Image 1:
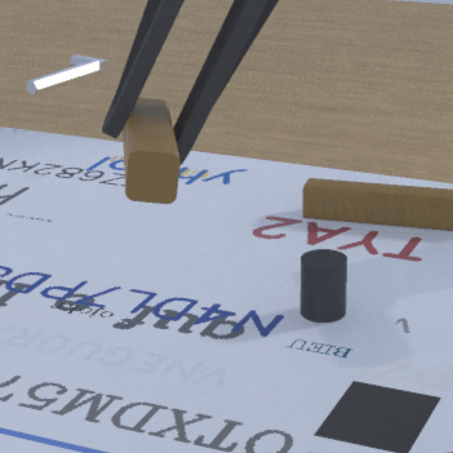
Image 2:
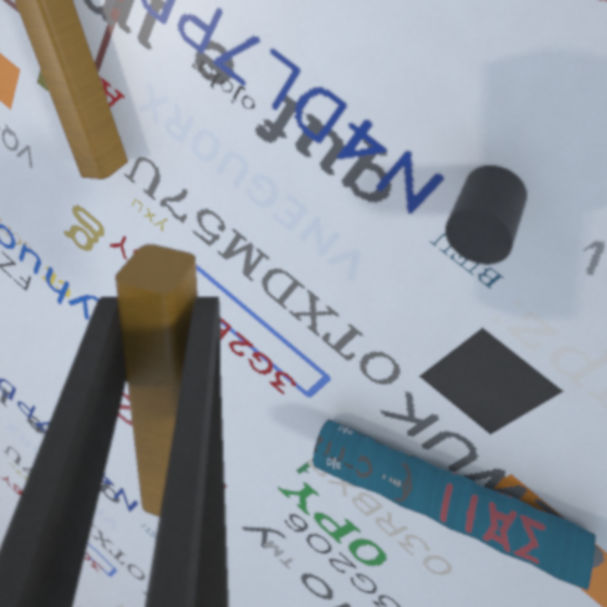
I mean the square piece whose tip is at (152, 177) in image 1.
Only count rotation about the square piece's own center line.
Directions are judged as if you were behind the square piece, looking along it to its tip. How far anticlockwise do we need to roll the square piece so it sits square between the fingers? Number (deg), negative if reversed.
+19.8
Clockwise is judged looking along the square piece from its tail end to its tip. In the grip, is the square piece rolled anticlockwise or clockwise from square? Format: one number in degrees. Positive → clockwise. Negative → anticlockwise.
+19.8
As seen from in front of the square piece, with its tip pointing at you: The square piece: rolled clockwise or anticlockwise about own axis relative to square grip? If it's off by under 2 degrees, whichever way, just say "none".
anticlockwise
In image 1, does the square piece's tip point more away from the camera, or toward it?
toward
